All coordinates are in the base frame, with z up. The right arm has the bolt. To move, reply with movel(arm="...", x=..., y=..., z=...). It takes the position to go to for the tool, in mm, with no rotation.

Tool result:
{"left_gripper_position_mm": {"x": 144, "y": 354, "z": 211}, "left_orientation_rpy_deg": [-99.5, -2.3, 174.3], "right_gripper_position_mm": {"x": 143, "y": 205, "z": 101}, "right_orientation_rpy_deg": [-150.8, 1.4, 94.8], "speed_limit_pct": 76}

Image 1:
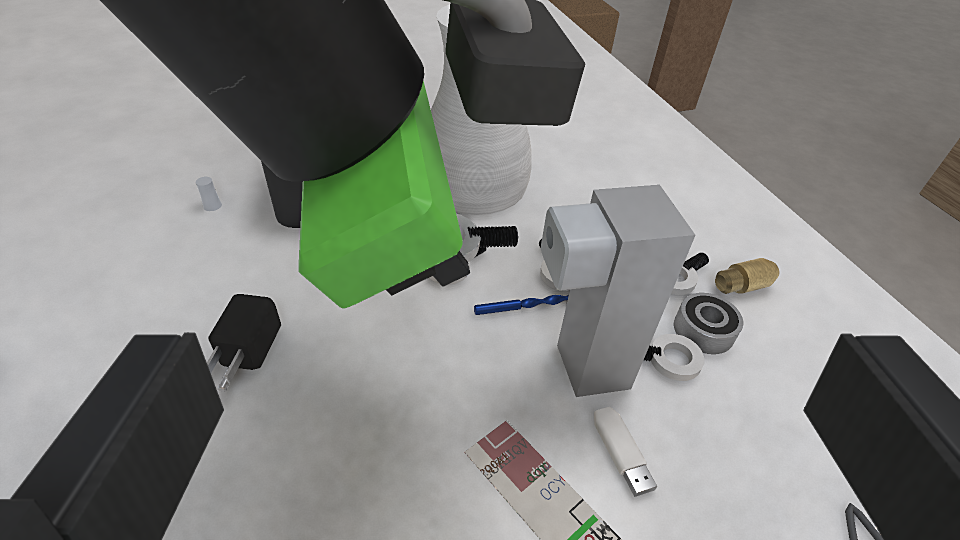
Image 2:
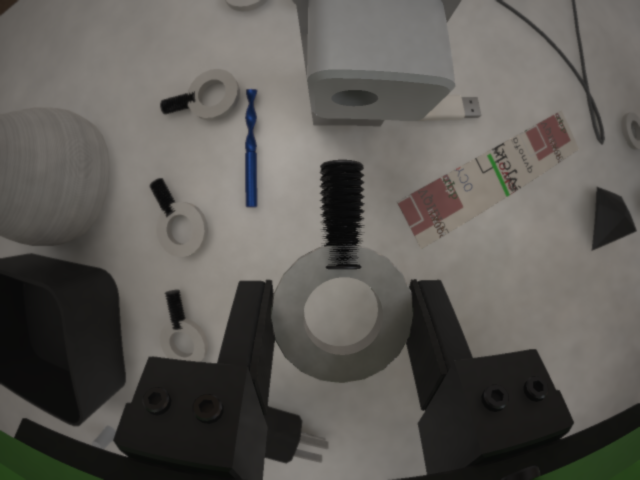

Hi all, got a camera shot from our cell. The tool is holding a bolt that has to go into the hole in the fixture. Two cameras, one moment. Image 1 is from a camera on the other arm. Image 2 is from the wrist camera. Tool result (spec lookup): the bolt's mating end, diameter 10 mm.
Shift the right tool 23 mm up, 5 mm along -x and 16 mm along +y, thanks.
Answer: movel(arm="right", x=138, y=221, z=124)
